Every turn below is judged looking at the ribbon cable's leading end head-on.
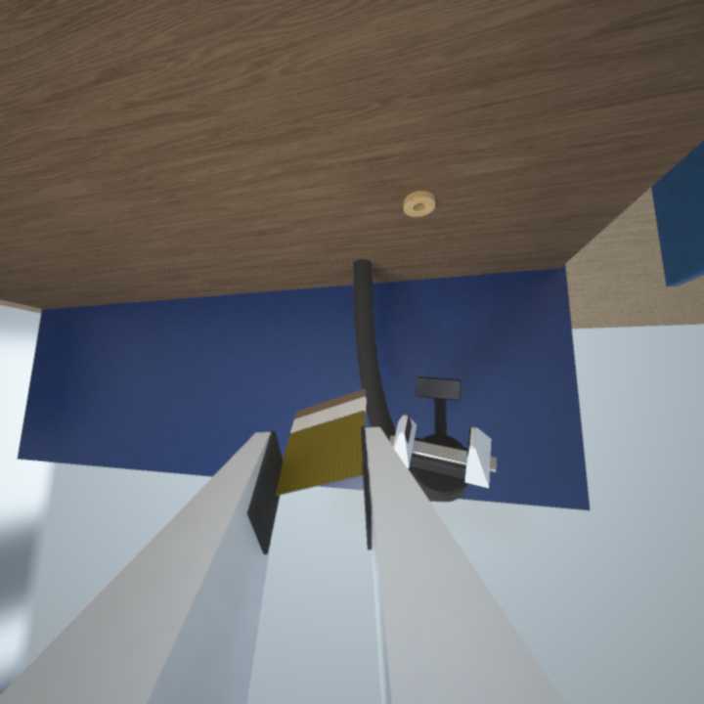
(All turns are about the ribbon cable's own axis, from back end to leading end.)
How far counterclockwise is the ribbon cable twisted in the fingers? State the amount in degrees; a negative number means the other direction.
-24

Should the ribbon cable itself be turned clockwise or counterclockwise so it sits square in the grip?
Counterclockwise

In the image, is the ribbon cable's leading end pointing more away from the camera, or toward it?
Away
